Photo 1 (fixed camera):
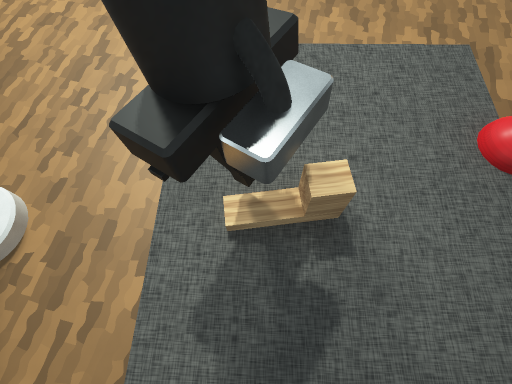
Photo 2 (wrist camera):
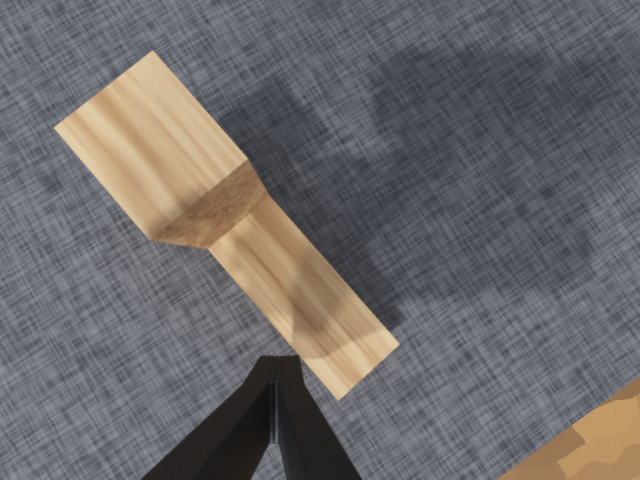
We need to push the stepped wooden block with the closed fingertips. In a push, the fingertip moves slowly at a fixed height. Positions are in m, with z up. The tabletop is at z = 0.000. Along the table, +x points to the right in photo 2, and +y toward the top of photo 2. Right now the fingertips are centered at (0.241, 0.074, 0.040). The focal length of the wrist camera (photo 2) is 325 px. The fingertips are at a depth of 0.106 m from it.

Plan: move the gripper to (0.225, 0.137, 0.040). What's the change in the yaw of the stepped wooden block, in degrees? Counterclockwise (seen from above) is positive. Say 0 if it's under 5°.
0

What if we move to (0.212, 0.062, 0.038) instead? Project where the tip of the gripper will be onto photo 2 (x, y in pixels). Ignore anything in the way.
(190, 419)

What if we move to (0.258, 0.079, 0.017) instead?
(327, 347)

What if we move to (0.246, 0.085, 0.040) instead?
(293, 348)

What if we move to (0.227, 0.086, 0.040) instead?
(235, 344)

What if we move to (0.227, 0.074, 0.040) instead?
(235, 381)

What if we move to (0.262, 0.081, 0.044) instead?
(343, 361)

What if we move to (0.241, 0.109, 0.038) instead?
(281, 274)
